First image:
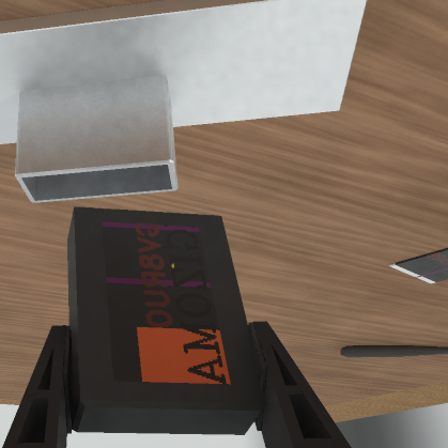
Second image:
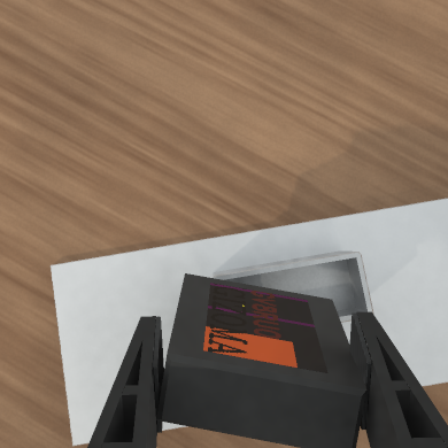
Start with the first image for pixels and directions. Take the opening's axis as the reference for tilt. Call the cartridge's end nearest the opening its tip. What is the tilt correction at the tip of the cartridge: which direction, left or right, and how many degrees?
Right, 3°

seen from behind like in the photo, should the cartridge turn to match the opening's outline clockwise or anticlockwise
anticlockwise

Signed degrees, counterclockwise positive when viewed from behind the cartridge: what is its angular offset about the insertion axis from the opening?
-19

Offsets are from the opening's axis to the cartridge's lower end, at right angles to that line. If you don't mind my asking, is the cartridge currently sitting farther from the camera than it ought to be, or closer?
closer

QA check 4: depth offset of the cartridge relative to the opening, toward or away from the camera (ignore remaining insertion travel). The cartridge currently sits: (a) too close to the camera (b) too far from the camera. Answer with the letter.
a

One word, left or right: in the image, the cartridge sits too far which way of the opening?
right

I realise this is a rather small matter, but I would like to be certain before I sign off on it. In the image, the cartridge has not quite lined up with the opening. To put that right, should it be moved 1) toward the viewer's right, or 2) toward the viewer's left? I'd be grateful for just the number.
2

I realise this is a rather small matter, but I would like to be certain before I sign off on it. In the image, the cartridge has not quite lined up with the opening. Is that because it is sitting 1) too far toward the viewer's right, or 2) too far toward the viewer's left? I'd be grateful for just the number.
1

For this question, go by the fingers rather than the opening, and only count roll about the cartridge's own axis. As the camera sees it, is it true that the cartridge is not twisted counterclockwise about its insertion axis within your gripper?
Yes

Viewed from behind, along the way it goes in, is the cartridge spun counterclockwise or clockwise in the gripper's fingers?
clockwise

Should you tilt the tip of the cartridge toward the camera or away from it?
toward

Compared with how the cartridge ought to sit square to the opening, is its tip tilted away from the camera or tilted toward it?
Away from the camera

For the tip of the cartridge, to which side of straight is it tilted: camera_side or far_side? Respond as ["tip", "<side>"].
["tip", "far_side"]
